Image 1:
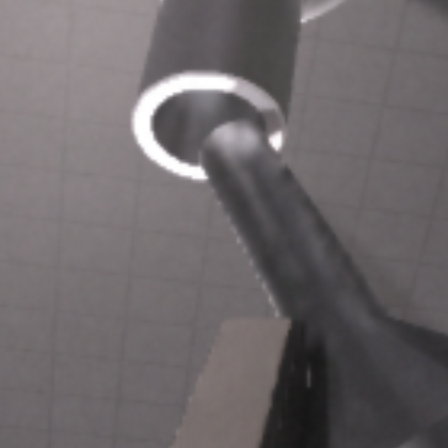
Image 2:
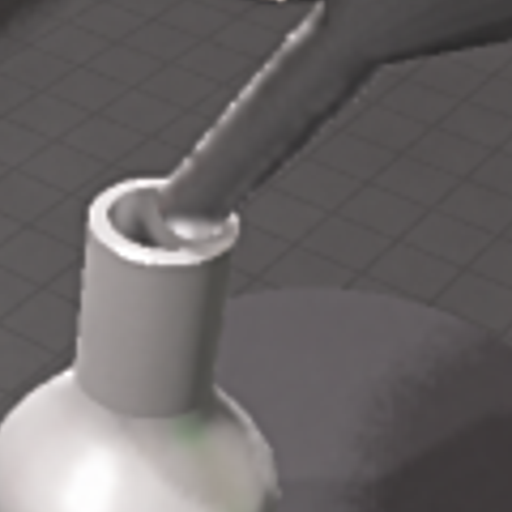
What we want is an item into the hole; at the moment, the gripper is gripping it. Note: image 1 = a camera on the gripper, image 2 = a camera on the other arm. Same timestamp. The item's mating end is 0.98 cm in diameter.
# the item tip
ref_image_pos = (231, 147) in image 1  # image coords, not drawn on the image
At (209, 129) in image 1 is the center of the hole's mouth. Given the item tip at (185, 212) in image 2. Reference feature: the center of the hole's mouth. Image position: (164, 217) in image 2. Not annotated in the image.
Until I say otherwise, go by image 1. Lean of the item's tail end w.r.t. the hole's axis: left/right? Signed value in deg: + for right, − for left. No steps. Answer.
+29

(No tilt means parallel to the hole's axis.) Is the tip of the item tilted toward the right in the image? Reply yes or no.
no

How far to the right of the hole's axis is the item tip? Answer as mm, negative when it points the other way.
+2.8

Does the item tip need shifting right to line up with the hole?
no
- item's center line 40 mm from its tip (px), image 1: (393, 414)
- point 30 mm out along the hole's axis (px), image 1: (166, 352)
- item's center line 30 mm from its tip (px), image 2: (349, 39)
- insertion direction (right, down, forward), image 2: [-0.01, 0.77, 0.64]
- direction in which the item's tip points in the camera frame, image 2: [-0.45, 0.52, 0.73]
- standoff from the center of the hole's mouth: 2.1 mm
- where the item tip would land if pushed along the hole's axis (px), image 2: (183, 227)
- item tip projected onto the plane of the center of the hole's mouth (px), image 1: (233, 134)
